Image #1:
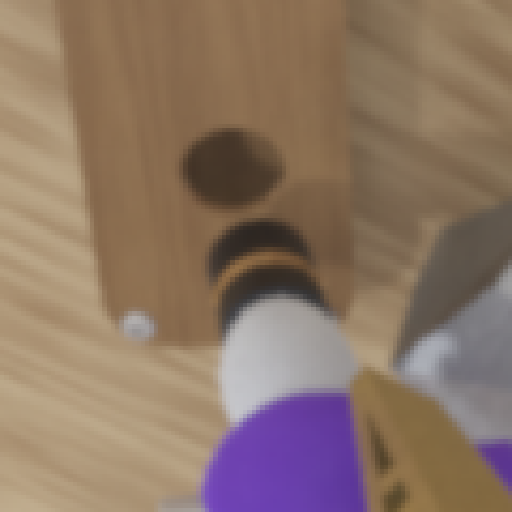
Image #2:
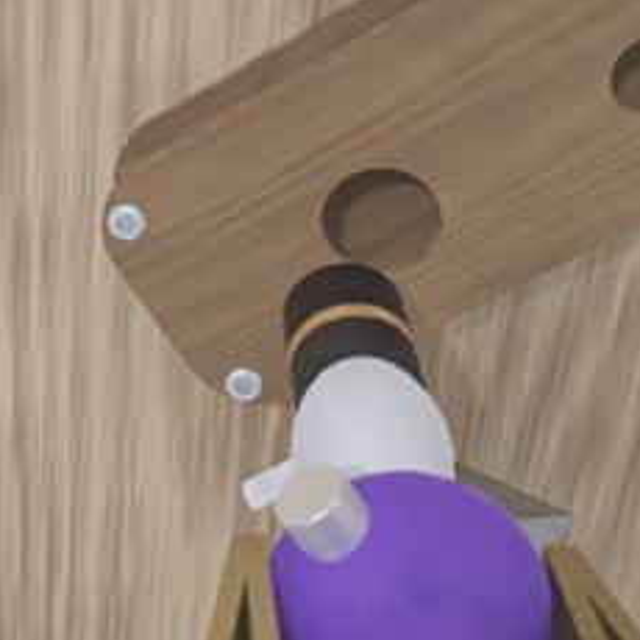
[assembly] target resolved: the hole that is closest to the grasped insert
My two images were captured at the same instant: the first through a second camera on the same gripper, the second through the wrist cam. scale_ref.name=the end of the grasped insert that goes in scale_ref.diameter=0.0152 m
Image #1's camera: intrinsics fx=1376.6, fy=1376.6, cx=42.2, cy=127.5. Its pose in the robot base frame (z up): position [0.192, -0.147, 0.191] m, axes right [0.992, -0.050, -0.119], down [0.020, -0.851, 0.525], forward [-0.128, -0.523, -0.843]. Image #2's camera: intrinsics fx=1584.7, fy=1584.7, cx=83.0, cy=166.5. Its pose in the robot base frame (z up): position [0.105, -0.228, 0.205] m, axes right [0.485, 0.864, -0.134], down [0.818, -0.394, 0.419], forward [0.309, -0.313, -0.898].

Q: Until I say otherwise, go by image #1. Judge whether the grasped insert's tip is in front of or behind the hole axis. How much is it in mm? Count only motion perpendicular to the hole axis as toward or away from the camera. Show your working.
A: Image #1: tip at (257, 260), hole at (233, 172)
Image #2: tip at (341, 310), hole at (380, 222)
Let g be the gap along the axis, d the offset away from image #1's camera, and s the offset to the right in image #1
s ≈ 3.5 mm
In image #1 it looks 12.7 mm out along the axis: 0.55 g + 0.83 d - 0.01 s = 12.7
In image #2 it looks -5.7 mm across the axis (right is positive): -0.92 d + 0.39 s = -5.7
Solving: g = 11.6 mm, d = 7.7 mm
=> Behind, 7.7 mm
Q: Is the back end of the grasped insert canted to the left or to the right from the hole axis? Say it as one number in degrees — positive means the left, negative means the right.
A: -8
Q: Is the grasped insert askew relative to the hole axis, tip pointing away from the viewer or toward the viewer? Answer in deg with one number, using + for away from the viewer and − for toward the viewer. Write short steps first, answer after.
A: If it were straight, the grasped insert would be seen about 37° from end-on
It's seen about 35° from end-on
Its back end leans 37 - 35 = 2° toward the viewer, so its tip points away from the viewer
=> 2
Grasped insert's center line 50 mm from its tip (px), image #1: (323, 505)
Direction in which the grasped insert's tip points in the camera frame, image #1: [-0.01, -0.48, 0.88]
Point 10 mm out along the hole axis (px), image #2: (383, 258)
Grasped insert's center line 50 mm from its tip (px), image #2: (402, 603)
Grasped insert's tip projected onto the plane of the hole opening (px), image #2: (340, 266)
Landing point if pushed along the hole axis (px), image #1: (256, 214)
